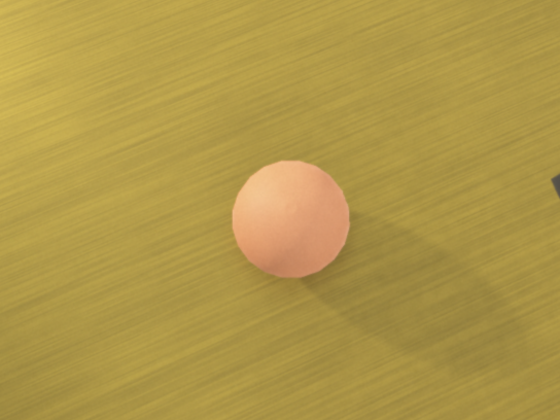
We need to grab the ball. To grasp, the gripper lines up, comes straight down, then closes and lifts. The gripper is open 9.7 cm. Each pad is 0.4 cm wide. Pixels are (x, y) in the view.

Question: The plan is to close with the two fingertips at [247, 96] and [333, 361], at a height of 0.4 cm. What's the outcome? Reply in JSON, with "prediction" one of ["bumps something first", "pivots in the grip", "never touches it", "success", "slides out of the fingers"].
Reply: {"prediction": "success"}
